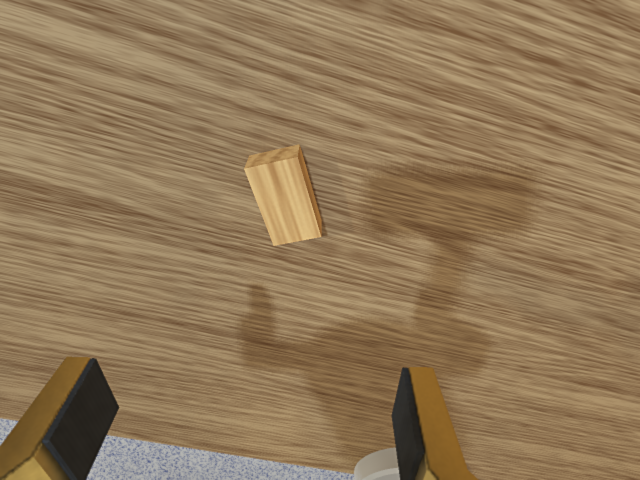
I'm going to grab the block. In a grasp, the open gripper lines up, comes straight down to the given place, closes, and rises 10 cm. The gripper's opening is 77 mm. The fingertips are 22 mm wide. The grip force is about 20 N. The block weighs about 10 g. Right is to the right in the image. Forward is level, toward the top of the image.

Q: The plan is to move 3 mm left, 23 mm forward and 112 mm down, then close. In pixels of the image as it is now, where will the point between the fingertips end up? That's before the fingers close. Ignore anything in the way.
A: [279, 144]

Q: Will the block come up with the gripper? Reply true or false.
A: true

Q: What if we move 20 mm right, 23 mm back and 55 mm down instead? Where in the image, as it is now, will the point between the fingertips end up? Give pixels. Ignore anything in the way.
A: [326, 302]

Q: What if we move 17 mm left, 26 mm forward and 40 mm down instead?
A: [208, 223]

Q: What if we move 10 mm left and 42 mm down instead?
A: [243, 281]

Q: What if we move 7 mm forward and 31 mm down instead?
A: [265, 290]

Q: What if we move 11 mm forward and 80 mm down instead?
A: [280, 200]

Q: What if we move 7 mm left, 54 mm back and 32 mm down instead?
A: [260, 396]
